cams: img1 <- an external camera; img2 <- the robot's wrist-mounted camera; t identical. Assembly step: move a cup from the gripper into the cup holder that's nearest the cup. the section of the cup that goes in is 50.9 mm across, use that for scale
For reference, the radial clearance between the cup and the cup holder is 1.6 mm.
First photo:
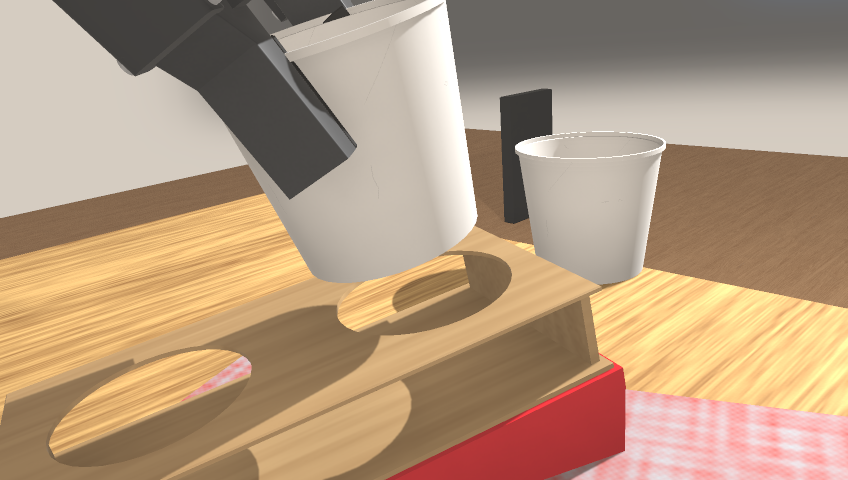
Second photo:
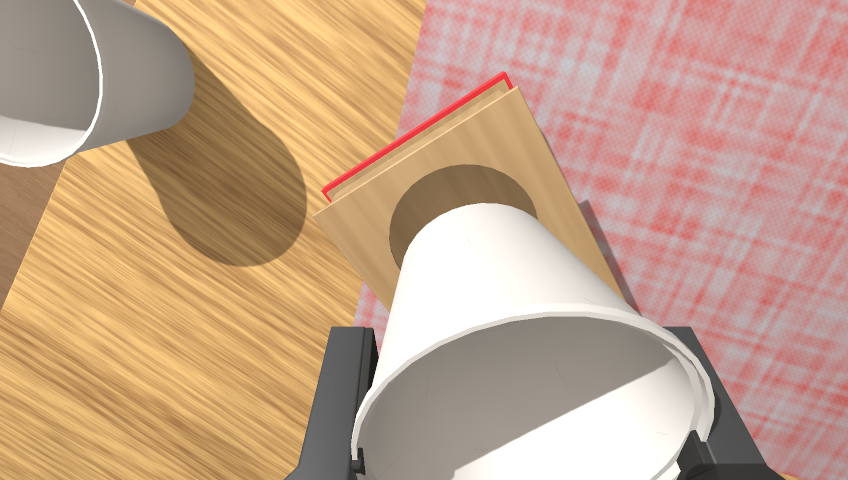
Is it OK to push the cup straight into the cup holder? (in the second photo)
Not yet. Swing the cup's back end 4.4° to the near side, pivoting on its leading end. Shift the cup 2 mm left and 5 mm to the near side. Then push it straight in.
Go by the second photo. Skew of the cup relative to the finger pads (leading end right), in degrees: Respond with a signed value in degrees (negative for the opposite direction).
-2.6
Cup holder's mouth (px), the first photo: (423, 288)
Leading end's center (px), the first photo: (392, 237)
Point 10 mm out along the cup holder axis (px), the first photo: (415, 259)
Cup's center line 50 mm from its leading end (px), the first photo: (334, 70)
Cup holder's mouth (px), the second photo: (463, 237)
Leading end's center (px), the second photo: (479, 274)
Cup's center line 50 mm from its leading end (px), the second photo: (516, 402)
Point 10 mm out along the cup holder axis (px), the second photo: (466, 250)
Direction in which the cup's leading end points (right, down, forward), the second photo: [-0.05, -0.49, 0.87]
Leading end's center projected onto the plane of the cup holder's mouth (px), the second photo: (473, 248)
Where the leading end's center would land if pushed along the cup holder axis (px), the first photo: (407, 296)
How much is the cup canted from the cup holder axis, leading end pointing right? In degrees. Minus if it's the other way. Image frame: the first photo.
4.4
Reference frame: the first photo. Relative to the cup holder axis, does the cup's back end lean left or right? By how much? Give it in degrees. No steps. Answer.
Left, 4.4°
